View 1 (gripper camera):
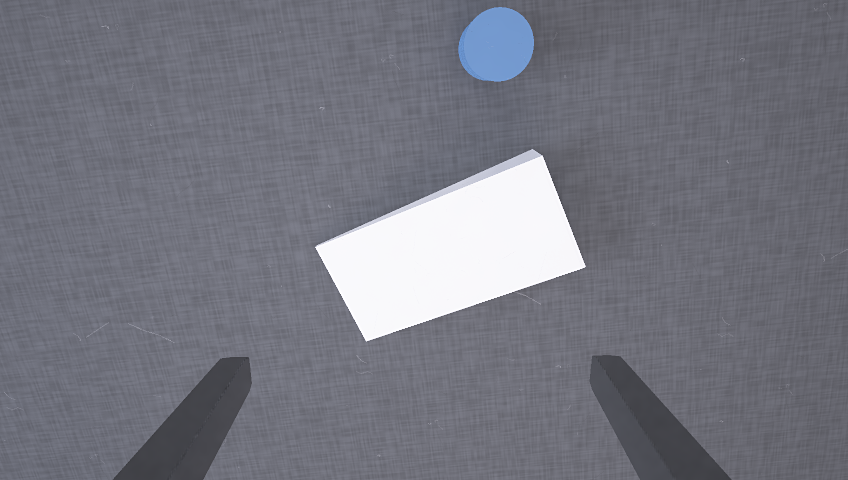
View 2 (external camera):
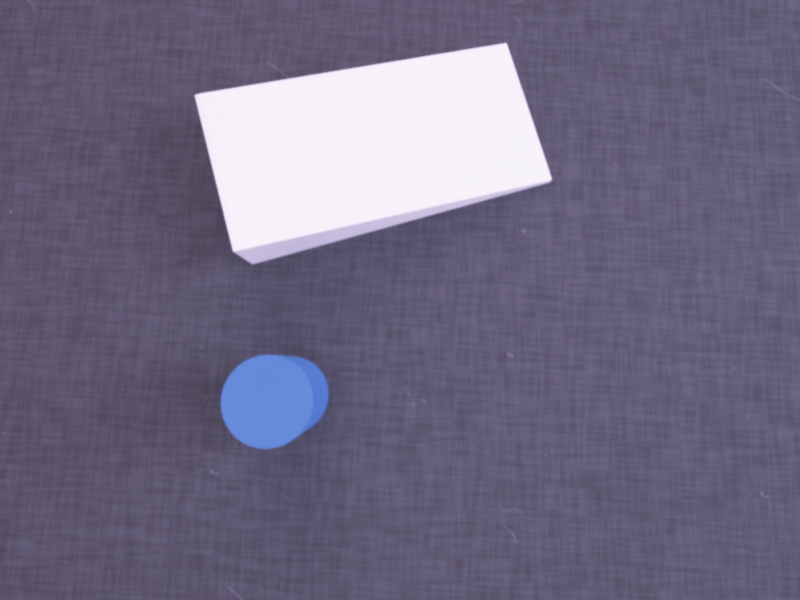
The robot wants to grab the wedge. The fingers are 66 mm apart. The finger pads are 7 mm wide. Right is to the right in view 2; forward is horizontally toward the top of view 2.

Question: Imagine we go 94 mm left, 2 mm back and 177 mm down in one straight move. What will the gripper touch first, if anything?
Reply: The wedge
